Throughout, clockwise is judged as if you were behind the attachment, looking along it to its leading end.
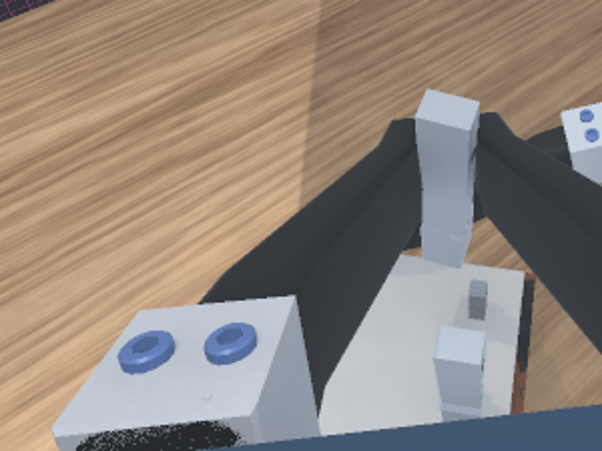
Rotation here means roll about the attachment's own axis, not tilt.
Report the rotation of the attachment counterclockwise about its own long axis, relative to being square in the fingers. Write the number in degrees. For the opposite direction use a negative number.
-21

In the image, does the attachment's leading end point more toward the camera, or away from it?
away
